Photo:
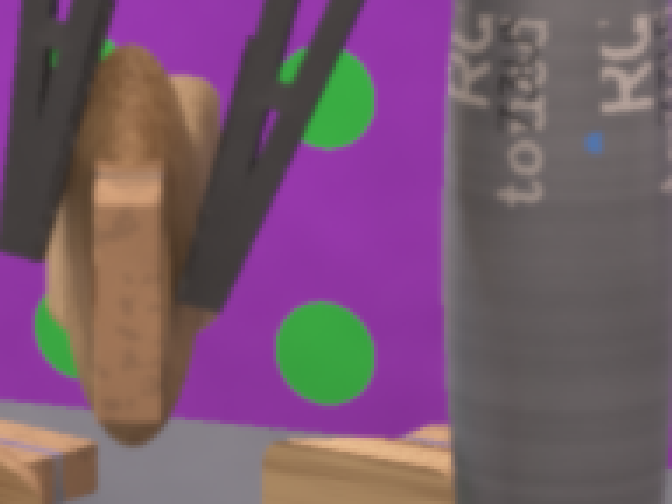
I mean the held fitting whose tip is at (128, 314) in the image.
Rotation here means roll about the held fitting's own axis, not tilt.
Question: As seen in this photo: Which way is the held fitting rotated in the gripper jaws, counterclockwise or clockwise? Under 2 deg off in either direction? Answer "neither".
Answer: Counterclockwise
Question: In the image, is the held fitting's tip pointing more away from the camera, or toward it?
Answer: Toward
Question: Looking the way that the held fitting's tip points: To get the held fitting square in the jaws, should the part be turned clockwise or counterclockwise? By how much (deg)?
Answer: 14 deg counterclockwise
